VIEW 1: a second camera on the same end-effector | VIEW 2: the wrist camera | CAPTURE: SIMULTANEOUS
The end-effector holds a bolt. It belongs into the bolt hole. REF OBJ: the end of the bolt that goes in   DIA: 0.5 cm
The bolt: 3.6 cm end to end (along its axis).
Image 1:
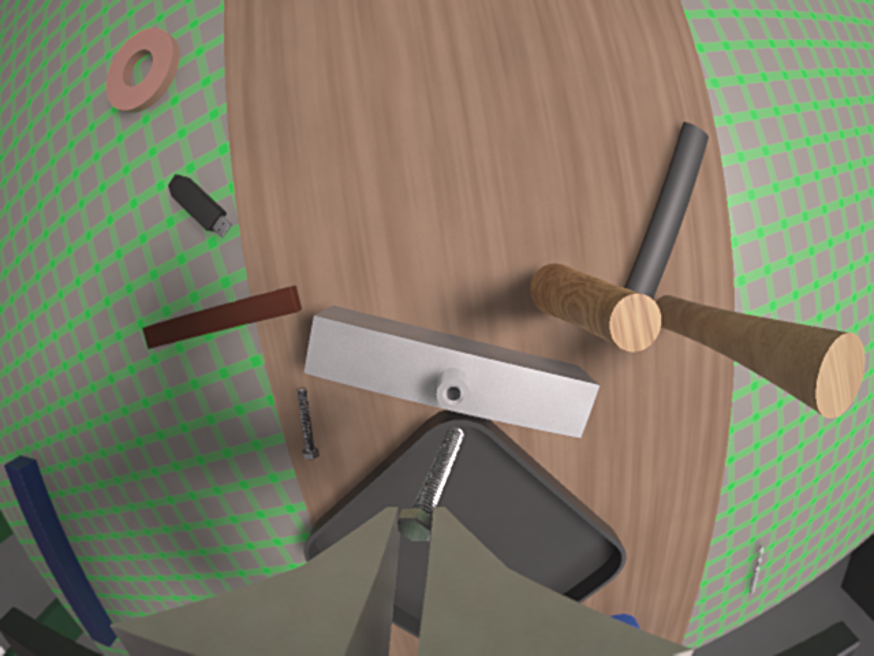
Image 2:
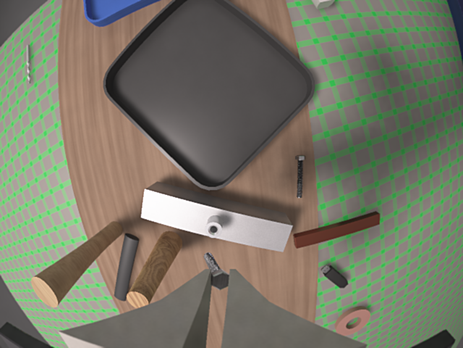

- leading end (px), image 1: (455, 433)
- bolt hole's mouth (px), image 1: (453, 394)
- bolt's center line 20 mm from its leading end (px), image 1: (434, 482)
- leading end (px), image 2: (208, 256)
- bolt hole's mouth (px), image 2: (213, 230)
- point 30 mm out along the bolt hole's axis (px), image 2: (208, 251)
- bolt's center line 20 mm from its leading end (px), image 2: (214, 268)
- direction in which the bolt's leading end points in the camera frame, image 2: [-0.25, 0.06, 0.97]
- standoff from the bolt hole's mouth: 34 mm
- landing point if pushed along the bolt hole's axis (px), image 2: (213, 231)
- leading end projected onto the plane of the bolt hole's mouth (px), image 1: (453, 393)
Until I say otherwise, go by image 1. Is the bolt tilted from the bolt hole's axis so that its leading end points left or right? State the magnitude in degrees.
right, 16°
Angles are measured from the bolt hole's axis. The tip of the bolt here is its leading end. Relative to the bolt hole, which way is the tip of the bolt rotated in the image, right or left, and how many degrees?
Right, 16 degrees
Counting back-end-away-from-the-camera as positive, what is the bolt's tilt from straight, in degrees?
13 degrees
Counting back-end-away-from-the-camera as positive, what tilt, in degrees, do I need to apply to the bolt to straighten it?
-13 degrees
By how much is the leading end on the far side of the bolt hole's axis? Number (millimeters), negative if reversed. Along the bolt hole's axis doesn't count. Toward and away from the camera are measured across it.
-1
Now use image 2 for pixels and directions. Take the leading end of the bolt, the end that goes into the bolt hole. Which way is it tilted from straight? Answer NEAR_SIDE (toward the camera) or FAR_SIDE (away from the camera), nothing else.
FAR_SIDE
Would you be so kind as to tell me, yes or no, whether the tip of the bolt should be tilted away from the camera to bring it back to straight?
No
